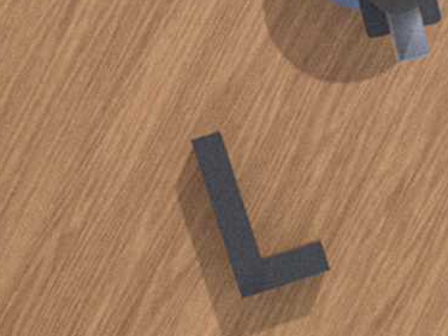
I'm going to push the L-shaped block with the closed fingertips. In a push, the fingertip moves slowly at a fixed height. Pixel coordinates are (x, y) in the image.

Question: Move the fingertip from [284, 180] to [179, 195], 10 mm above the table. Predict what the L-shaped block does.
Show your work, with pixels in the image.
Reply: In the image, it goes mostly left.
The center of mass is at [248, 227].
The push's line passes above the center of mass.
Pushing left, above the center of mass, turns it counterclockwise.
Answer: It slides, and turns counterclockwise by about 40° (seen from above).
